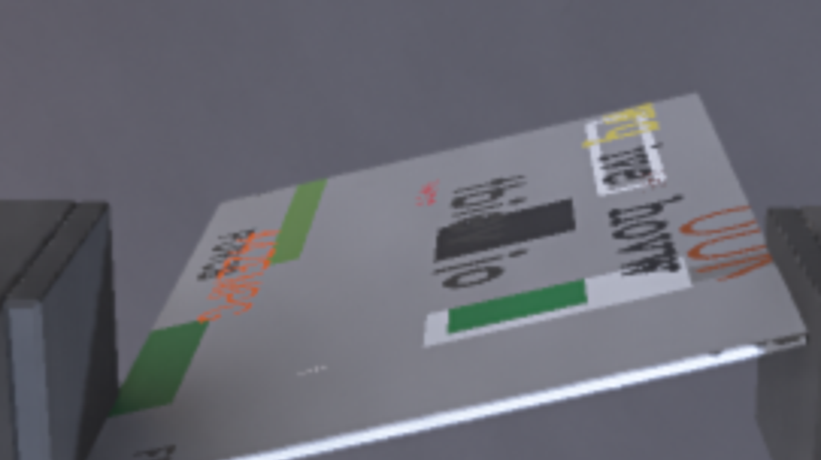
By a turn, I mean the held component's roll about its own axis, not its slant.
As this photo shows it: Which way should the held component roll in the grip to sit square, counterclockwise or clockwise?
clockwise
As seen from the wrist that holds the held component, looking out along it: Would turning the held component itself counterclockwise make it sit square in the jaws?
no
